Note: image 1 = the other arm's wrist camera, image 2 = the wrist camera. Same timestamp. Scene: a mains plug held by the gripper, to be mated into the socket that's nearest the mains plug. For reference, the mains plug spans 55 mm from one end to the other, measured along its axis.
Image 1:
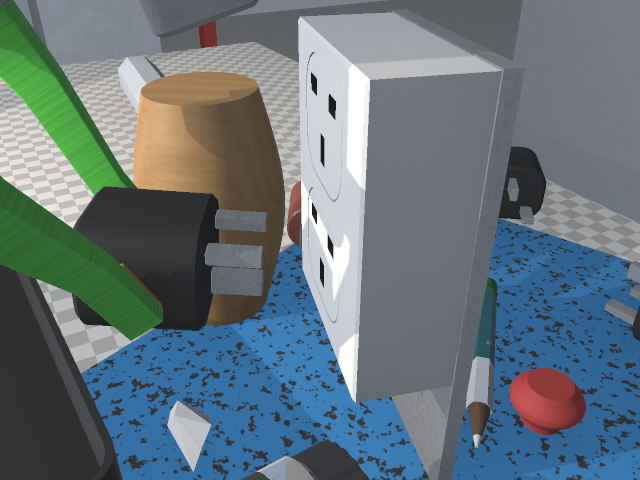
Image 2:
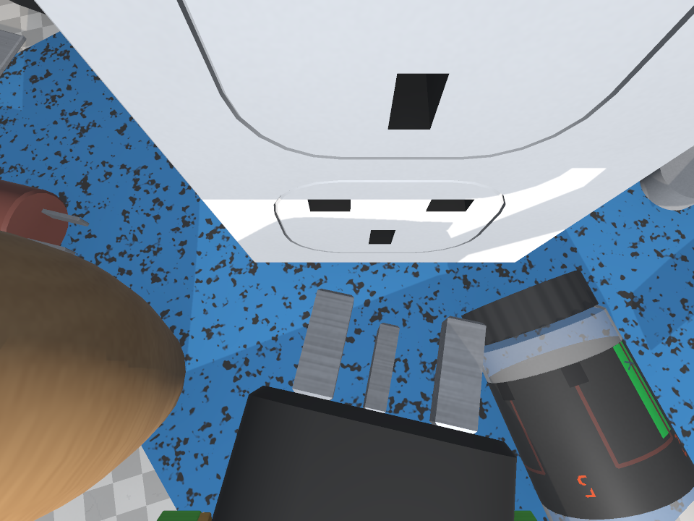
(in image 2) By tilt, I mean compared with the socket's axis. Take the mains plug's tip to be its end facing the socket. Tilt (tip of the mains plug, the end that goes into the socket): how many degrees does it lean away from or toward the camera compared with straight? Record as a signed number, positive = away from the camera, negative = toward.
6°
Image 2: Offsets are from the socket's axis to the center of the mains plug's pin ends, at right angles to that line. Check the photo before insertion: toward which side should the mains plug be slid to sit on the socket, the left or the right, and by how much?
The left, 1.0 mm
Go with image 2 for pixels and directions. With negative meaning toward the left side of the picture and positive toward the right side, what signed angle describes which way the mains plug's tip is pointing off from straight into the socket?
+12°
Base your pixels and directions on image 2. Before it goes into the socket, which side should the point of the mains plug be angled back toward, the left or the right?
It should be angled back toward the left.
